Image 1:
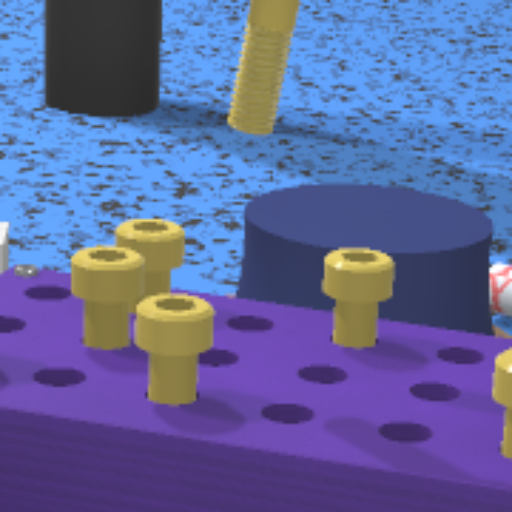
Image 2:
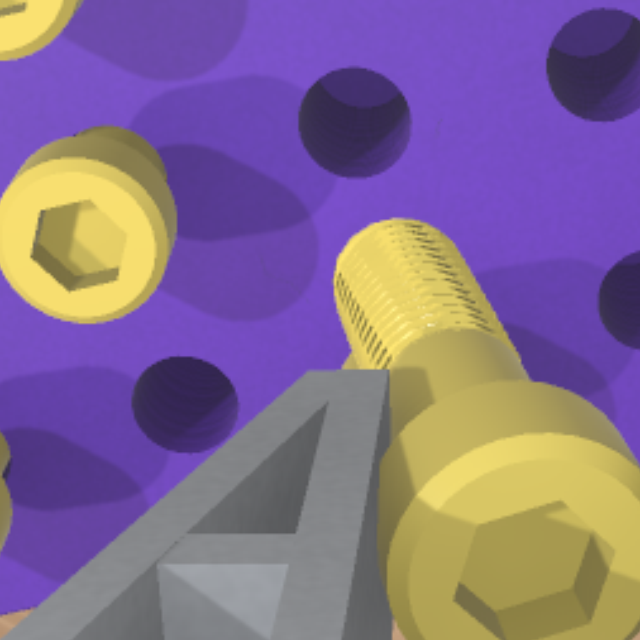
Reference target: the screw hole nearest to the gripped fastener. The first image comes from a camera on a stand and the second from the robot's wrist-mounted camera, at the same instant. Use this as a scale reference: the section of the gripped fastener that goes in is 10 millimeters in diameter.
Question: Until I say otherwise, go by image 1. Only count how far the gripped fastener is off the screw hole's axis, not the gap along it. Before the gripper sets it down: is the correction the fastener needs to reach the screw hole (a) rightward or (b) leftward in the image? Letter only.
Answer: b

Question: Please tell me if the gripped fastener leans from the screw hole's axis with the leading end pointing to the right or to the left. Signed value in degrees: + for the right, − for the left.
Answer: -8

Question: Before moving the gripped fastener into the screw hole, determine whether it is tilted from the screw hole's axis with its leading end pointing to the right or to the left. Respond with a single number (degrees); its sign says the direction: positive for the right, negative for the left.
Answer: -8

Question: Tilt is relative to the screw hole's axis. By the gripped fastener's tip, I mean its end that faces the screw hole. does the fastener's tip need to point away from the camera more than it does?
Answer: no

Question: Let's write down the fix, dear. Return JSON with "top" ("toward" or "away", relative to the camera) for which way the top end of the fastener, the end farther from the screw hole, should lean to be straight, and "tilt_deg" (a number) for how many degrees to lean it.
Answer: {"top": "away", "tilt_deg": 5}
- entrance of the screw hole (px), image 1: x=213, y=357
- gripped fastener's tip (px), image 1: x=250, y=126
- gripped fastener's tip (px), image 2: x=398, y=280
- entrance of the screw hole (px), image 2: x=355, y=123
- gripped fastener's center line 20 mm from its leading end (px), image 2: x=447, y=386
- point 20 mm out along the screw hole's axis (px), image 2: x=347, y=185
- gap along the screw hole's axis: 51.3 mm
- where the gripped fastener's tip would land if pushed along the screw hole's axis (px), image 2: x=406, y=97
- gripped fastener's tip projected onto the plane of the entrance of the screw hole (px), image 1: x=239, y=359
